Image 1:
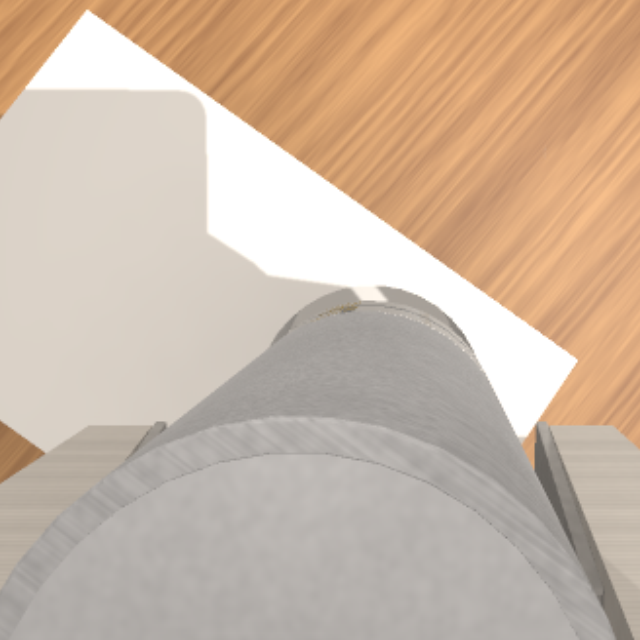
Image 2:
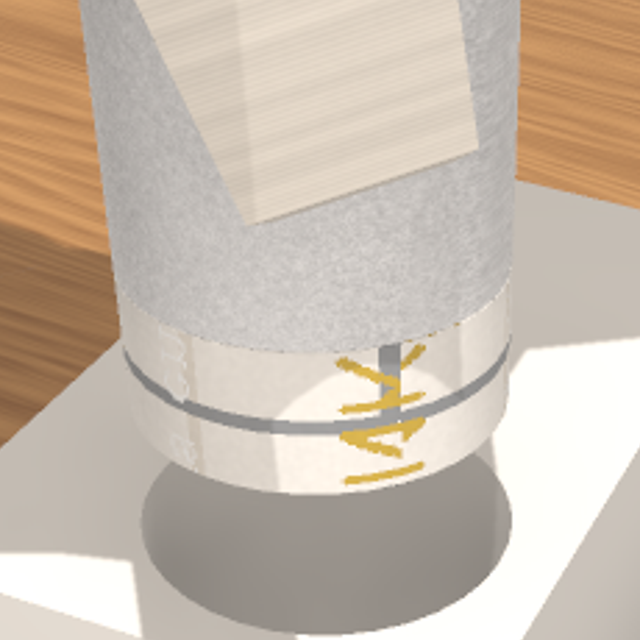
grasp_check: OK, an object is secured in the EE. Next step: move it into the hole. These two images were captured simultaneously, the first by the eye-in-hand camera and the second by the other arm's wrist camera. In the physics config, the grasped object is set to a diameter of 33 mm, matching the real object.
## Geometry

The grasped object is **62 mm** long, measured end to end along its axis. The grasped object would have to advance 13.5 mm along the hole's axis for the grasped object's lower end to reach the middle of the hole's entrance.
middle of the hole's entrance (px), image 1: (370, 401)
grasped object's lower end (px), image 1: (371, 427)
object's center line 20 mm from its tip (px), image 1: (360, 479)
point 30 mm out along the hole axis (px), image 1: (369, 464)
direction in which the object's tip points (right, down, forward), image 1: [0.00, 0.08, 1.00]
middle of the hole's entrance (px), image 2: (328, 513)
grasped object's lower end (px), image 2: (321, 393)
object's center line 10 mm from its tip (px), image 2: (316, 290)
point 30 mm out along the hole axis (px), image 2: (319, 221)
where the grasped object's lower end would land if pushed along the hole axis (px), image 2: (325, 515)
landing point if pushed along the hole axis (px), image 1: (372, 403)

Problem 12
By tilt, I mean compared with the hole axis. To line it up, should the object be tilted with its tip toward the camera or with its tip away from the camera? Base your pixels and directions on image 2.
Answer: Tilt it 3° with its tip away from the camera.

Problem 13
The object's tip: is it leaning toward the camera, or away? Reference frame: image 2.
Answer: toward

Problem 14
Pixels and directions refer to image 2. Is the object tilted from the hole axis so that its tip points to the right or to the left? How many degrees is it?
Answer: 1° right

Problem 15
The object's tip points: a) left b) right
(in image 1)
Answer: b

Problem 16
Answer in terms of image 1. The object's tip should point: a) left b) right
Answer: a
